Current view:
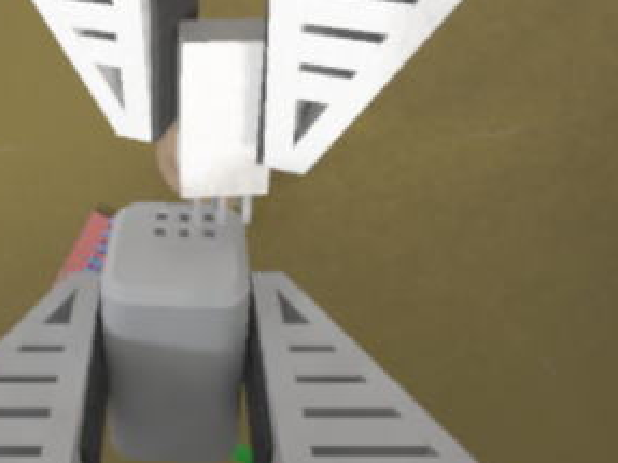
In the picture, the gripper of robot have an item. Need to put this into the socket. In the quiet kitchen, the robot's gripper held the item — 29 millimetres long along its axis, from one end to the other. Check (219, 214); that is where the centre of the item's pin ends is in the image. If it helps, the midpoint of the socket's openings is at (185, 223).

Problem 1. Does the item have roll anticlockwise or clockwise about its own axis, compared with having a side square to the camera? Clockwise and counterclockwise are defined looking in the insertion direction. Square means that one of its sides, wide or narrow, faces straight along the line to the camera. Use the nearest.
anticlockwise
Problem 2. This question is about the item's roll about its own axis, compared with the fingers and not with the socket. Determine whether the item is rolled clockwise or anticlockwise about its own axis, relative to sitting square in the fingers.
anticlockwise
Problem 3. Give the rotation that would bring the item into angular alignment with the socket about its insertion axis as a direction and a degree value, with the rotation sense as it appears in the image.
clockwise 7 deg
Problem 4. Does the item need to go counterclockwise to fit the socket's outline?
No
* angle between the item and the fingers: 0°
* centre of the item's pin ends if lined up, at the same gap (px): (185, 213)
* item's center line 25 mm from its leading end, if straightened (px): (225, 56)
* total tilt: 0°
